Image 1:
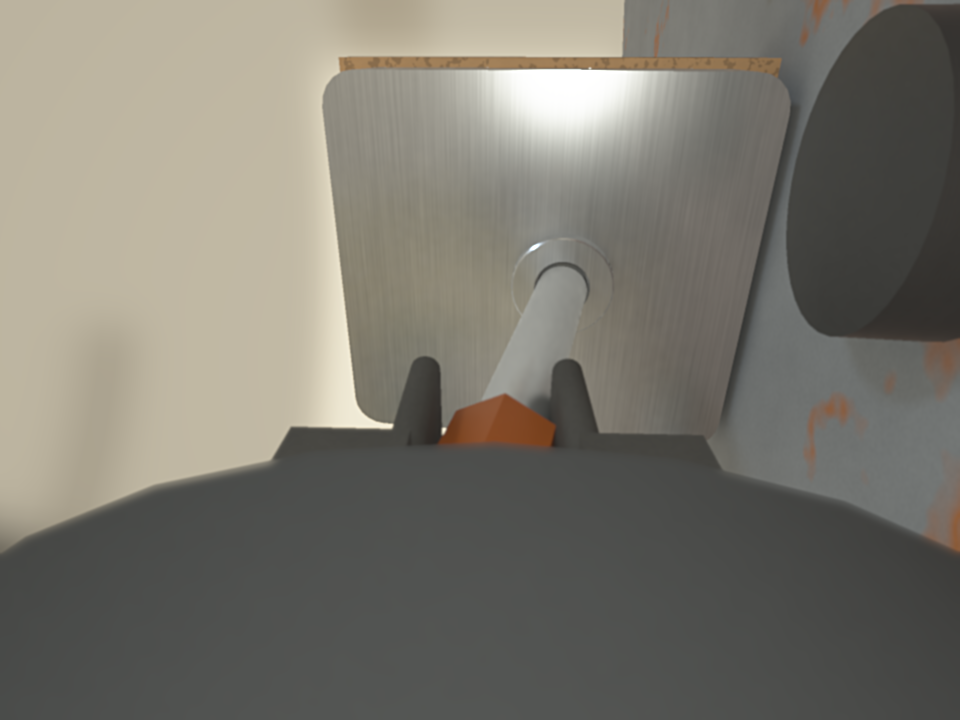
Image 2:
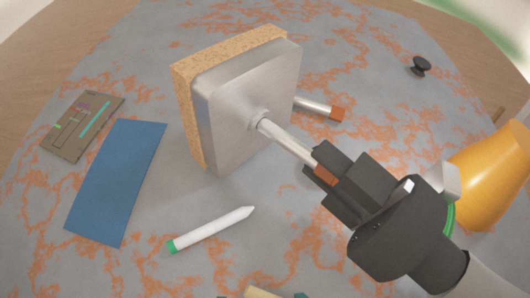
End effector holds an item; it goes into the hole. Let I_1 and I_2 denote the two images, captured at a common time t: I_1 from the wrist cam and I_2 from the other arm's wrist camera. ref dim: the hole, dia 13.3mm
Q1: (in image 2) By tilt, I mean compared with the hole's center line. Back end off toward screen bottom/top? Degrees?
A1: Toward screen top, 2.7°

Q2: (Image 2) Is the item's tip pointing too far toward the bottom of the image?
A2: Yes

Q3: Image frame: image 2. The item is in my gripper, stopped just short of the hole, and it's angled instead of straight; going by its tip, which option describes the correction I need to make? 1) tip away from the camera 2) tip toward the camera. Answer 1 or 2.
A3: 2

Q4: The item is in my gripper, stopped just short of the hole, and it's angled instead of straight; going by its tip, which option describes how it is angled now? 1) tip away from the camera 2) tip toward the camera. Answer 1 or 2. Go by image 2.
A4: 1

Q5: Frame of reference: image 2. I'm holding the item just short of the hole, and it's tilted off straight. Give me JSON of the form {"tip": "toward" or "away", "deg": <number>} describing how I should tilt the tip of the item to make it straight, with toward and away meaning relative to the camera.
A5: {"tip": "toward", "deg": 7.2}
